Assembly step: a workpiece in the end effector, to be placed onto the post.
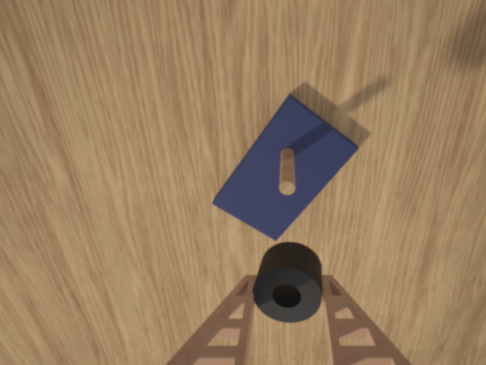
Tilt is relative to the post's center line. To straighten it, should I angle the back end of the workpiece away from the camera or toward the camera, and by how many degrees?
Away from the camera, 5 degrees

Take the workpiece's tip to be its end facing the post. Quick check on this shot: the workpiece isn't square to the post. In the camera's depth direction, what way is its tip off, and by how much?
Away from the camera, 5°

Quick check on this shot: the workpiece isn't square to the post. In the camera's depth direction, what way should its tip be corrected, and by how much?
Toward the camera, 5°

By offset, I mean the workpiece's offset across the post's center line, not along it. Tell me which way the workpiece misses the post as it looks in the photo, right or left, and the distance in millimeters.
Right, 1.6 millimeters

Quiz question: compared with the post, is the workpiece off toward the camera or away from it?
Away from it

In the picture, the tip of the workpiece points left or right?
right

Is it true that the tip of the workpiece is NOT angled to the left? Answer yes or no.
yes

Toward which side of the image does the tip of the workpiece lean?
Right
